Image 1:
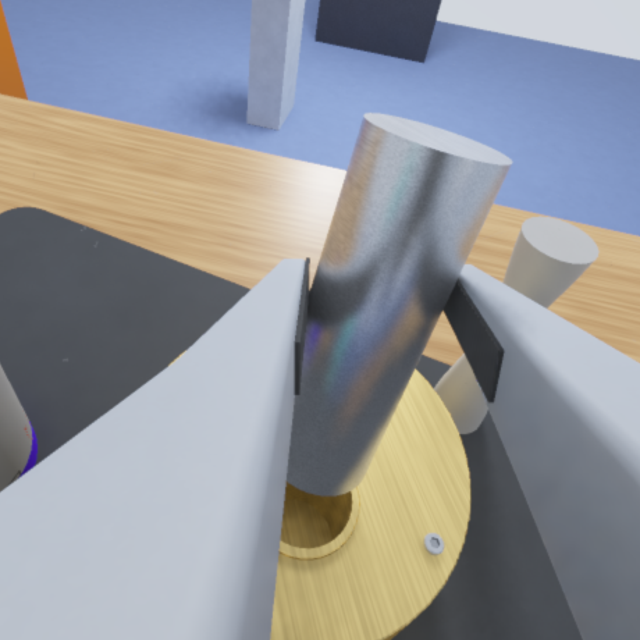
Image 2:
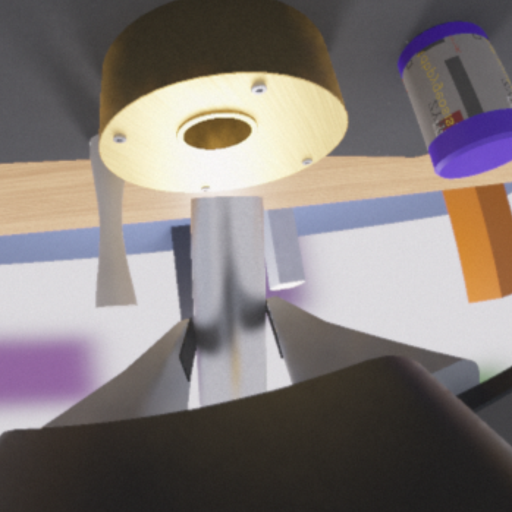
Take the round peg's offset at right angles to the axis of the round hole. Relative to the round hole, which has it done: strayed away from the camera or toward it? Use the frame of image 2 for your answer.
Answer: away
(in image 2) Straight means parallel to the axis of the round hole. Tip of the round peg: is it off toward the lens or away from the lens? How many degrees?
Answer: Toward the lens, 15°
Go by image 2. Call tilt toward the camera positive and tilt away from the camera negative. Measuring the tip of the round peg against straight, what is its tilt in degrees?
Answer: +15°
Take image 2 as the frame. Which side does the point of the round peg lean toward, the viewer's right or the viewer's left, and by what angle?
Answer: The viewer's right, 6°
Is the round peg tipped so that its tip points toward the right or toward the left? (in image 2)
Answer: Its tip points toward the right.
